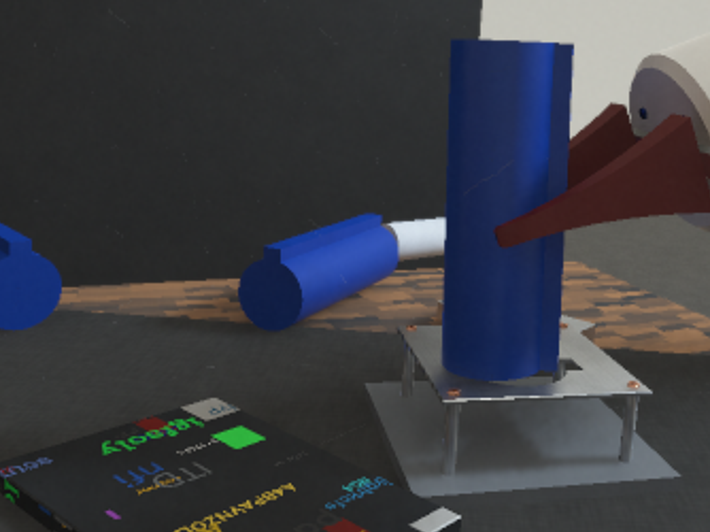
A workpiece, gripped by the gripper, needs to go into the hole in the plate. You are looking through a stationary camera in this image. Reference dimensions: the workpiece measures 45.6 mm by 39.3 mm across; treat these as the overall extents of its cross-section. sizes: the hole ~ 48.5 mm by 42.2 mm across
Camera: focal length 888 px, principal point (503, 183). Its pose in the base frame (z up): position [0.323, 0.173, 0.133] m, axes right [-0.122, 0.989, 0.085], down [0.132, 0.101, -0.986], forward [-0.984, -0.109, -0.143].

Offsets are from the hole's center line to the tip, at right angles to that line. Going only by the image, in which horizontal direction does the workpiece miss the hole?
Leftward

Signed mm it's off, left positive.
8.8 mm

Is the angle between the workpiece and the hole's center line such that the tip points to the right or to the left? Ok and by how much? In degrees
Right, 2.7°

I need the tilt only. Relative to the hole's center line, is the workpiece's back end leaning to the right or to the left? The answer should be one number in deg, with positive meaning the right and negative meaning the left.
-2.7

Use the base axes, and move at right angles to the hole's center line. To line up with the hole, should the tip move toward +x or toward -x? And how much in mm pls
Hard to tell from this view: somewhere between 13.0 mm -x and 2.0 mm -x. I'd look again from closer, or from another side.

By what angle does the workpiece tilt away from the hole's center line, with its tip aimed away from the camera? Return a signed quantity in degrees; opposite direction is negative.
-0.1

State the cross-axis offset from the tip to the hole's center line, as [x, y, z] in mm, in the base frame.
[-7.0, 8.2, 0.0]

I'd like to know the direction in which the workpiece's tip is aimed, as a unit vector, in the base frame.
[0.00, 0.05, -1.00]

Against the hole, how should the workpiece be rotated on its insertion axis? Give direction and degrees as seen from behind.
Anticlockwise 23.2°

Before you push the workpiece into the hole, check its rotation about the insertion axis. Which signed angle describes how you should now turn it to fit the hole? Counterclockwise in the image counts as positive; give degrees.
+23.2°

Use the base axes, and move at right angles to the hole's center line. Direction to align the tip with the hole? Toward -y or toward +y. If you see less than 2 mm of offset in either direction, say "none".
+y

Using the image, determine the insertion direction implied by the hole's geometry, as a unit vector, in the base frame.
[0.00, 0.00, -1.00]

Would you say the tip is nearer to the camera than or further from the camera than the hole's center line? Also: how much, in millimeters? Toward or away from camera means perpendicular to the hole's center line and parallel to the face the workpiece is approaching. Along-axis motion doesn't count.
Can't tell exactly from this view: probably between 15.0 mm nearer and 4.0 mm nearer. I'd look again from closer, or from another side.
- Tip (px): (491, 362)
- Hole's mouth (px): (513, 366)
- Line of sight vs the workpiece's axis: 70.5°
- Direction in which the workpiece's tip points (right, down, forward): [-0.04, 0.99, 0.14]
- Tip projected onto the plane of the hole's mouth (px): (491, 369)
